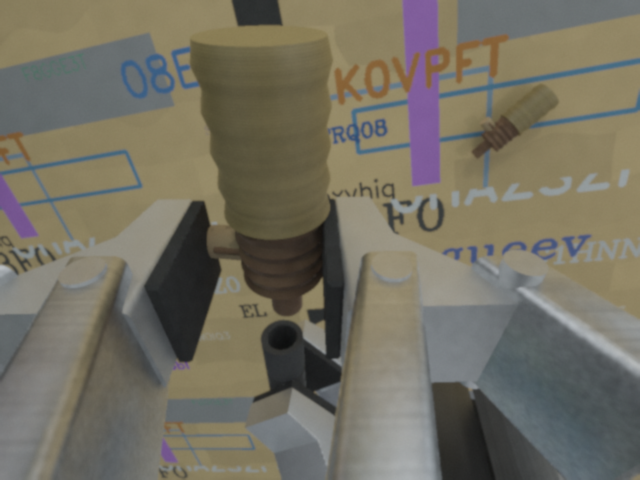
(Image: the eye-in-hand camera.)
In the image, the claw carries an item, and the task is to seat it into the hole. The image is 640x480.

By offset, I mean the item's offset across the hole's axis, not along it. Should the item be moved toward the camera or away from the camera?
away from the camera
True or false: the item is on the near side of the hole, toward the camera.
True
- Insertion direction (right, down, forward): [0.00, 0.80, 0.60]
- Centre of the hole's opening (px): (282, 336)
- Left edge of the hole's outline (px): (267, 338)
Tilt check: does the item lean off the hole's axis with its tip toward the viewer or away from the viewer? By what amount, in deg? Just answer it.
Away, 2°
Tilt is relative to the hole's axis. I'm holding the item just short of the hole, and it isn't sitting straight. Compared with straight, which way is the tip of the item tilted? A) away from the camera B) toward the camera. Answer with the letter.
A
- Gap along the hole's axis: 14.9 mm
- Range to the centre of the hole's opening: 8.3 cm
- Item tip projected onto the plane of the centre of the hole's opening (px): (291, 348)
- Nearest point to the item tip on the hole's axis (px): (276, 293)
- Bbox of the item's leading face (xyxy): [272, 293, 302, 317]
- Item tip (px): (287, 304)
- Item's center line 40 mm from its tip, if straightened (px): (268, 99)
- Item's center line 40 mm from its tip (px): (267, 103)
